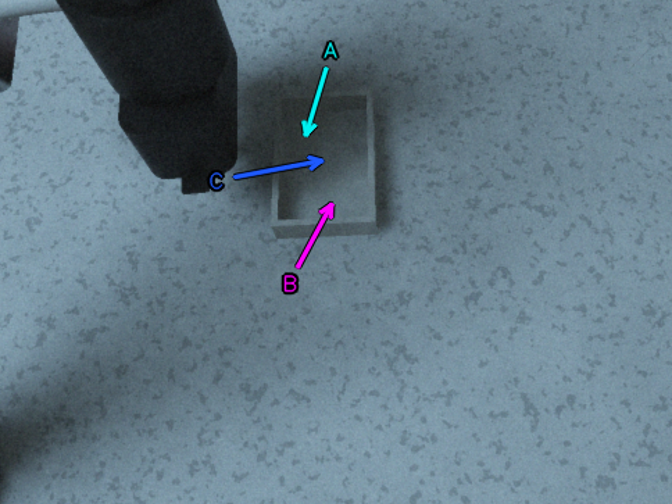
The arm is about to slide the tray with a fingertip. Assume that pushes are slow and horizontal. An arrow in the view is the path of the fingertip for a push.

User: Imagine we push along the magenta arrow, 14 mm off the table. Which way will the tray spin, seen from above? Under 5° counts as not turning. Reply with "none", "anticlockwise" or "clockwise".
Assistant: anticlockwise
